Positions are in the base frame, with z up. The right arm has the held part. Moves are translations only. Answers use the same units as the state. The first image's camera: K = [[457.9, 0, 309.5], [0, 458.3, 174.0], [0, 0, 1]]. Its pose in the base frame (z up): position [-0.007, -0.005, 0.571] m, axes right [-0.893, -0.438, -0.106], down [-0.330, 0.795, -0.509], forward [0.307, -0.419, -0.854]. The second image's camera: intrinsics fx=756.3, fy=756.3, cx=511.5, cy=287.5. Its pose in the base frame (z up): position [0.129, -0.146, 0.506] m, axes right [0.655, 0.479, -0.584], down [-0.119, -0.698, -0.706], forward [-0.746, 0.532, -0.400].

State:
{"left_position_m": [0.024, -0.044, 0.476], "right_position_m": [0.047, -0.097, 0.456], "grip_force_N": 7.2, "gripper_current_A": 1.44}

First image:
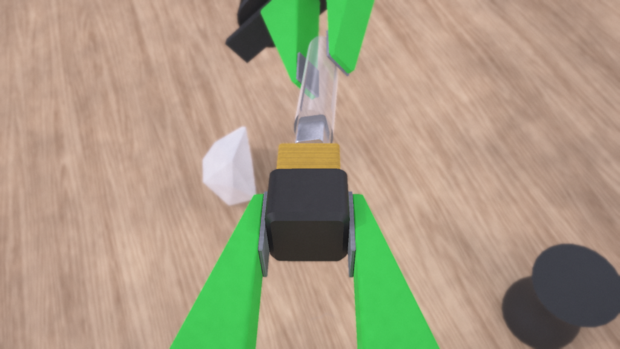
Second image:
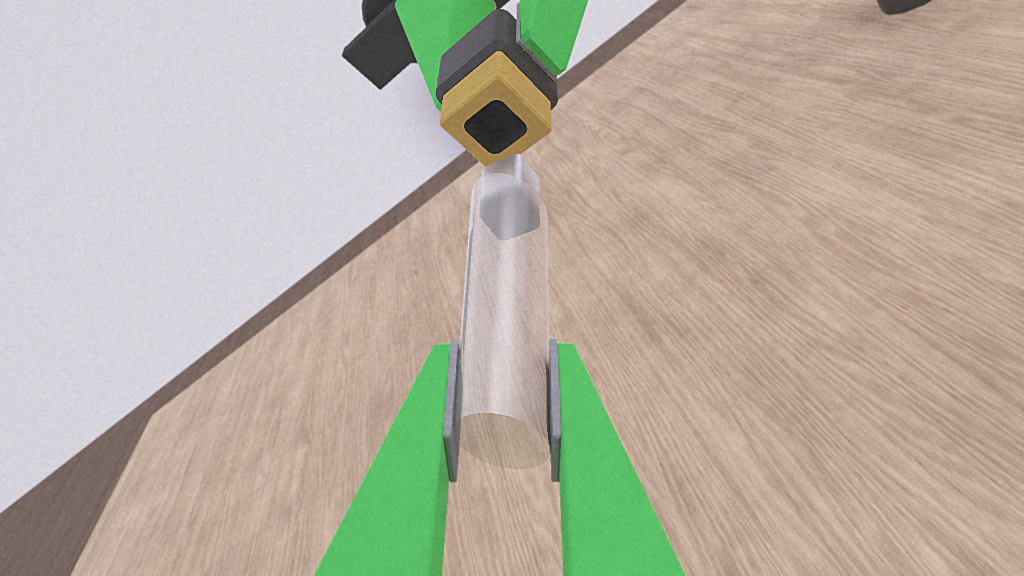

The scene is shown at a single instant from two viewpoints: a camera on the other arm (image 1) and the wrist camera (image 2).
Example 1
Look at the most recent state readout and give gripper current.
1.44 A

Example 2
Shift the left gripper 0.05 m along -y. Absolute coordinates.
[0.024, -0.094, 0.476]
